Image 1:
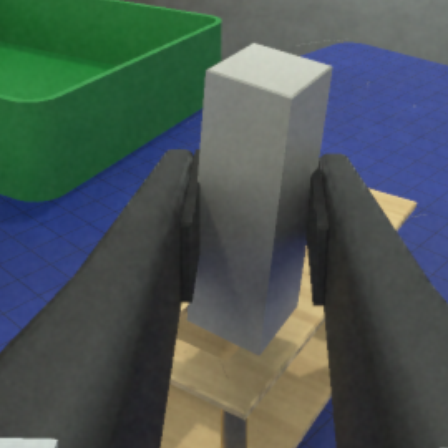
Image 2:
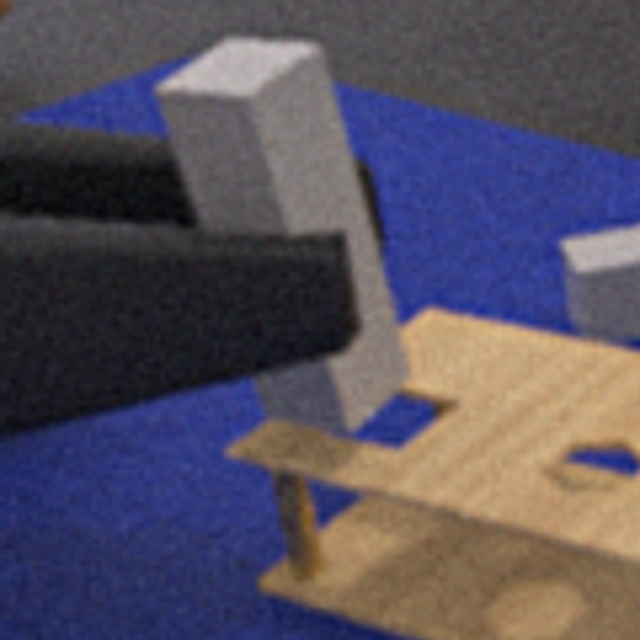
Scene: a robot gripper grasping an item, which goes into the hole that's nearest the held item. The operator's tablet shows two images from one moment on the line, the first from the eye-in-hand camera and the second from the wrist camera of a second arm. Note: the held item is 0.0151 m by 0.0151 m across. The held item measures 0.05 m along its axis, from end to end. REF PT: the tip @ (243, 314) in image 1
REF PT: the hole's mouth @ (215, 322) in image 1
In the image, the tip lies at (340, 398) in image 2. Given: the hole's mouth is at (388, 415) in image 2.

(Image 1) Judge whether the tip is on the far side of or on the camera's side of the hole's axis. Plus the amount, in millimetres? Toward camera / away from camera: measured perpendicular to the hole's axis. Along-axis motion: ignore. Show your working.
Image 1: tip at (243, 314), hole at (215, 322)
Image 2: tip at (340, 398), hole at (388, 415)
Let g be the gap along the axis, d the offset away from image 1's camera, and s the offset to the right in image 1
s ≈ 5.3 mm
In image 1 it looks 1.4 mm out along the axis: 0.79 g + 0.61 d - 0.01 s = 1.4
In image 2 it looks -6.4 mm across the axis (right is positive): 0.99 d - 0.17 s = -6.4
Solving: g = 6.1 mm, d = -5.6 mm
Answer: camera's side, 5.6 mm

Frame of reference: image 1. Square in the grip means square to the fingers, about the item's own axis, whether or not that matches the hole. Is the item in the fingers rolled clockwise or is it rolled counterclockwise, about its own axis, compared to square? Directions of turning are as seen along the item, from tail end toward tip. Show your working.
Across its tip, its midline runs from (209, 297) to (279, 331)
Square in the fingers, that would run from (202, 310) to (283, 317)
So it's rolled about 28° clockwise
Answer: clockwise

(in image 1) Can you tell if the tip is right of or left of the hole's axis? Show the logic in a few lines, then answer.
Tip at (243, 314), hole at (215, 322)
Gap along the axis ≈ 6.2 mm
Pushed straight in, it lands at (242, 341)
Its miss has a component of 27.3 px right
Scale that way ≈ 5.2 px/mm
Offset = 27.3 / 5.2 = 5.2 mm
Answer: right

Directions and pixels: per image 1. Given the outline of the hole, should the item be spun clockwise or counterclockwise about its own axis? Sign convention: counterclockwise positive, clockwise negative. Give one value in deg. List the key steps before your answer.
Across its tip, its midline runs from (209, 297) to (279, 331)
Matched to the hole, that would run from (210, 297) to (278, 332)
So it's rolled about 2° counterclockwise
Answer: -2

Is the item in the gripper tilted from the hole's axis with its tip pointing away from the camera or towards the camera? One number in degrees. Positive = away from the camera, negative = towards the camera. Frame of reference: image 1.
5

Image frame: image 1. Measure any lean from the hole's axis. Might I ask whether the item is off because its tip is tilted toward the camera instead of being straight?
No
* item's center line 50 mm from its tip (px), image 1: (270, 69)
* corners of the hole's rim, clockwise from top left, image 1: (159, 330), (205, 289), (269, 314), (227, 361)
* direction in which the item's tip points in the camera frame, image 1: [-0.10, 0.92, 0.38]
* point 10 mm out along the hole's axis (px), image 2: (378, 354)
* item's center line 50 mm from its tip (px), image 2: (238, 68)
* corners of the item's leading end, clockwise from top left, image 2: (266, 420), (329, 363), (412, 377), (351, 436)
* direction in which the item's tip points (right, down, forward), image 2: [0.16, 0.81, 0.57]
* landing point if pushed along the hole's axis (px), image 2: (347, 436)

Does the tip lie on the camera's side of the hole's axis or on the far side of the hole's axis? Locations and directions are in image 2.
camera's side
